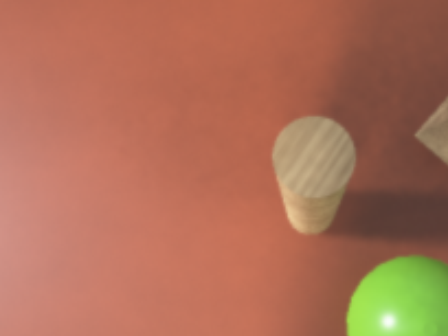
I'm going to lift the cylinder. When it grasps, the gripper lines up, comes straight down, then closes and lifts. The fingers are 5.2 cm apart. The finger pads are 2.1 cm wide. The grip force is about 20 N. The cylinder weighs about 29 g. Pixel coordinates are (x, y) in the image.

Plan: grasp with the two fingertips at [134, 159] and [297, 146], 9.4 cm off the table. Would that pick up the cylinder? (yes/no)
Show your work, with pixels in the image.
Way in: a finger hits the cylinder at [305, 153].
Answer: no
